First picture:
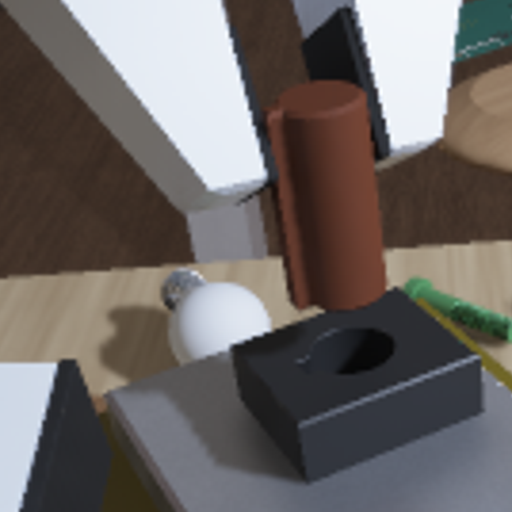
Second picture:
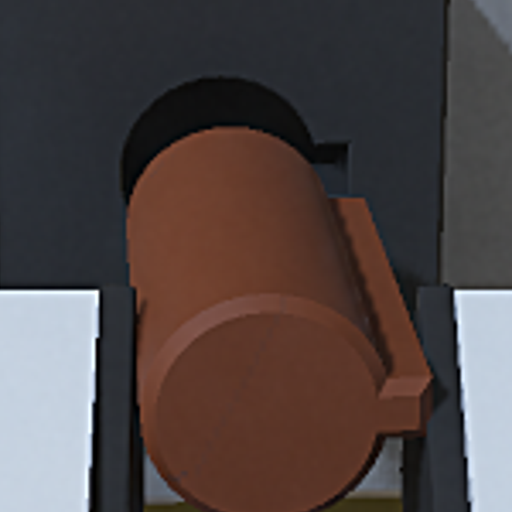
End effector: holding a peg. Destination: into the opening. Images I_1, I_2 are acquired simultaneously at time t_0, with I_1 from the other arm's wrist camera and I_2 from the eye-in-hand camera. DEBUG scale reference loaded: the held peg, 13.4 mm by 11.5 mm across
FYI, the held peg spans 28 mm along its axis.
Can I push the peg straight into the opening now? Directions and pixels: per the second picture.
Yes. It's lined up and straight, so push it straight in.
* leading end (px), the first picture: x=345, y=292
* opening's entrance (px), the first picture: x=352, y=349
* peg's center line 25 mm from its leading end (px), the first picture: x=321, y=117
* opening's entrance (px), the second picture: x=220, y=174
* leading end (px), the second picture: x=228, y=222
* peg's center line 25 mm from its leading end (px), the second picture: x=262, y=393
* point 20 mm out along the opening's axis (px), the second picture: x=243, y=289
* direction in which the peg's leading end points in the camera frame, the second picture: [-0.07, -0.34, 0.94]
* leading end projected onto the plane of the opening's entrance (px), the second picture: x=218, y=172
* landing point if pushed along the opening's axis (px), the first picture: x=353, y=349
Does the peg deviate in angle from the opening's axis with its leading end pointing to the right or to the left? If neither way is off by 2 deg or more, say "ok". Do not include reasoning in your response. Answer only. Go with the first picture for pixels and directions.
ok
